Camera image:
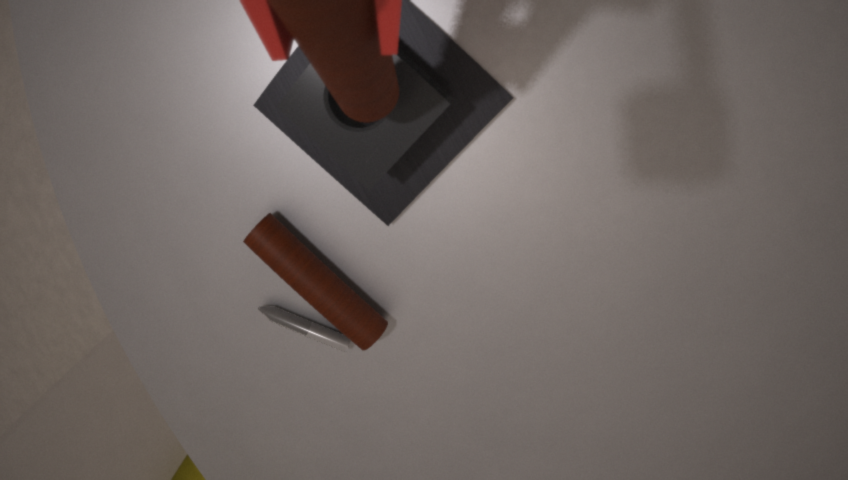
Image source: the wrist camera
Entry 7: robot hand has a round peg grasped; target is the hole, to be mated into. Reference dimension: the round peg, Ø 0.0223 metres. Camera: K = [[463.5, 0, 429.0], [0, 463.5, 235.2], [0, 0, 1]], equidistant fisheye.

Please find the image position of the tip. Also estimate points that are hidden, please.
[368, 92]
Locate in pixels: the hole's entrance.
[357, 96]
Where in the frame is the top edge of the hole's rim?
[357, 64]
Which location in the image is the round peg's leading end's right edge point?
[399, 92]
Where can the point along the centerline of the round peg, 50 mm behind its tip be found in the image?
[343, 33]
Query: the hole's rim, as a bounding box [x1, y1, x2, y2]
[327, 65, 389, 128]
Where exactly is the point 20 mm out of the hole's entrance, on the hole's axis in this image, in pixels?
[345, 100]
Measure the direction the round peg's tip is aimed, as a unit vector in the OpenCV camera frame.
[0.00, 0.01, 1.00]
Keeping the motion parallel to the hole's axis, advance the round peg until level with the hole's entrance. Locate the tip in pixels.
[381, 89]
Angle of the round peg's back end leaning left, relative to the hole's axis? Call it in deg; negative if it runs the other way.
-4.7
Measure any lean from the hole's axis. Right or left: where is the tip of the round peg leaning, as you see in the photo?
left
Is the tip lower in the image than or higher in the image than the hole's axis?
Higher
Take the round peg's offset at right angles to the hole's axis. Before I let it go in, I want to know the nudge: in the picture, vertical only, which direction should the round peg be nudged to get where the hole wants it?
Down
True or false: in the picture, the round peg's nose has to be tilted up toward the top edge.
True
